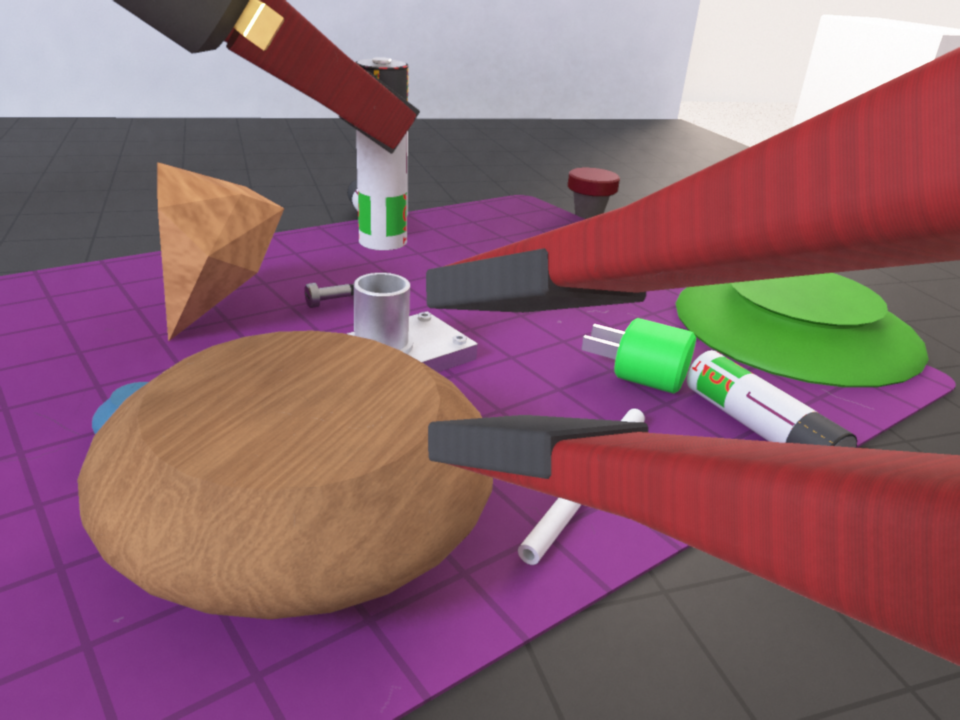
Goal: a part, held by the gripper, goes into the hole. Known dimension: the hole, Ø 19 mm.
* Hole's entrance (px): (382, 283)
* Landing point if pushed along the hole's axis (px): (382, 284)
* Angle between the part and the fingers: 54 degrees
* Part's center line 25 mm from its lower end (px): (382, 177)
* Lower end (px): (383, 241)
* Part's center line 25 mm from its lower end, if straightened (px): (383, 177)
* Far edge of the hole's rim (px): (382, 274)
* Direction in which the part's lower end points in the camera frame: [-0.05, 0.87, 0.50]

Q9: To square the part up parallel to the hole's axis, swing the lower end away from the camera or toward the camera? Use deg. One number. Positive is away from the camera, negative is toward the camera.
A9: -1
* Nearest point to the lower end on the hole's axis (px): (382, 241)
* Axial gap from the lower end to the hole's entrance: 17.7 mm

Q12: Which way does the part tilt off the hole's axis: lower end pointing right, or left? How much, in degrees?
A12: 1 degree right

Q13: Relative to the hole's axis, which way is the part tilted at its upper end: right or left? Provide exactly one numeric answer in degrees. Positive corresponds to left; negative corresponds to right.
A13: 1

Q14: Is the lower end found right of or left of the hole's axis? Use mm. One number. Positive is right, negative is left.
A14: 0.3
